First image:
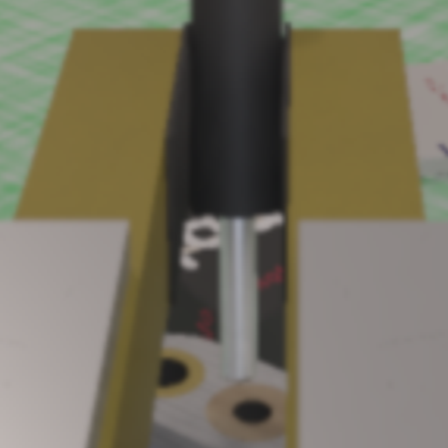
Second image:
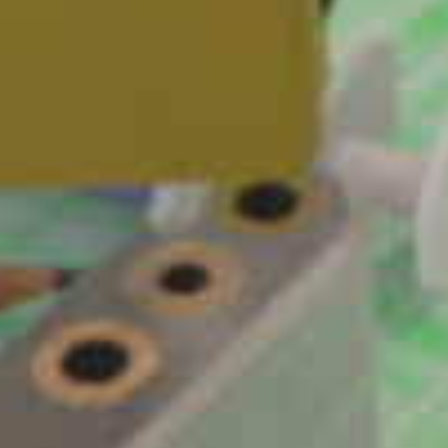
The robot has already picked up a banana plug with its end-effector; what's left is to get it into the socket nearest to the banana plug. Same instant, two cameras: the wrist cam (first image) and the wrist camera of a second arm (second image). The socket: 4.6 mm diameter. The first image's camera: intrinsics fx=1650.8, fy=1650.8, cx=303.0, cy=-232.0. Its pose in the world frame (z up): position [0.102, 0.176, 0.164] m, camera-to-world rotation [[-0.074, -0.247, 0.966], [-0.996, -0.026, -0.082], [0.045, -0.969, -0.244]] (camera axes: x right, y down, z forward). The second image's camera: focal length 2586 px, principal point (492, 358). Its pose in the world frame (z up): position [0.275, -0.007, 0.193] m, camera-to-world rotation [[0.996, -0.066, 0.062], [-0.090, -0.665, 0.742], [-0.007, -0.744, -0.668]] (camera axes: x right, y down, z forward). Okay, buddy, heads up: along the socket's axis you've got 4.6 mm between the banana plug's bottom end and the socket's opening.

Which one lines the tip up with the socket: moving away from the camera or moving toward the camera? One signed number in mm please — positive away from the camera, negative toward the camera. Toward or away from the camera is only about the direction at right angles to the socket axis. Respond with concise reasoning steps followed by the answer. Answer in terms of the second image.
The second image: tip at (168, 225), socket at (184, 279)
The first image: tip at (238, 380), socket at (252, 412)
Let g be the gap along the axis, d the offset away from the second image's camera, and s the offset to the right in the second image
s ≈ -0.8 mm
In the second image it looks 4.7 mm out along the axis: 0.77 g + 0.64 d = 4.7
In the first image it looks -1.7 mm across the axis (right is positive): -0.99 d - 0.14 s = -1.7
Solving: g = 4.6 mm, d = 1.8 mm
=> -1.8

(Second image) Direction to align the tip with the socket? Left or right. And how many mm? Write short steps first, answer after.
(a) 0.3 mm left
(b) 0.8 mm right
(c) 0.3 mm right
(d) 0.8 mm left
Tip at (168, 225), socket at (184, 279)
Gap along the axis ≈ 4.6 mm
Pushed straight in, it lands at (173, 267)
Its miss has a component of 9.3 px left
Scale that way ≈ 11.65 px/mm
Offset = 9.3 / 11.65 = 0.8 mm
=> b

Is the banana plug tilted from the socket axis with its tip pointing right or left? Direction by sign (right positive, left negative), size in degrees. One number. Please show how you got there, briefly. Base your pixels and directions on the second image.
Tip at (168, 225)
10 mm back along its center line: (206, 134)
If it were straight, that would be at (157, 131)
The difference has a component of 47.9 px right
At about 12.12 px/mm, that's 47.9 / 12.12 = 4.0 mm
Its top leans asin(4.0 / 10) = 24° that way, so its tip points left
=> -24
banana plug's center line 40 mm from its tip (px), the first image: (236, 13)
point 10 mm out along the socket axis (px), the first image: (255, 332)
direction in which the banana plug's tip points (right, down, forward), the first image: [0.01, 0.99, -0.16]
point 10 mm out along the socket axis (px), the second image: (173, 187)
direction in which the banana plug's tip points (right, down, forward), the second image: [-0.38, 0.73, 0.57]
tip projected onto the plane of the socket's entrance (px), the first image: (237, 417)
